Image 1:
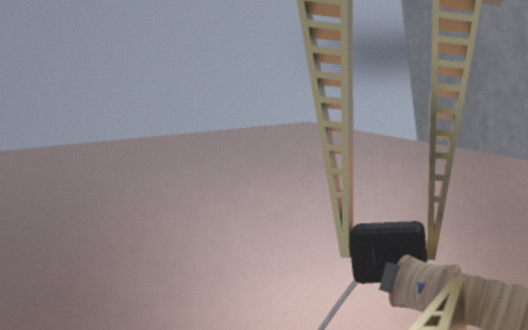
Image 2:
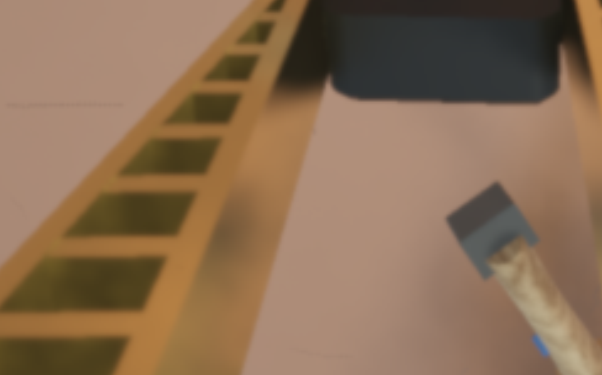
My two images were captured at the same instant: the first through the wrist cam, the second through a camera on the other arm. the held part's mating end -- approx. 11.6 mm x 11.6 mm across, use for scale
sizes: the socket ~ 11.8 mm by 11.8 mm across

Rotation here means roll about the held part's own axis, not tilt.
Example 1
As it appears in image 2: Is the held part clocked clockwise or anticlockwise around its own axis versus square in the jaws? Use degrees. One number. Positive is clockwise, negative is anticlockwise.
-22
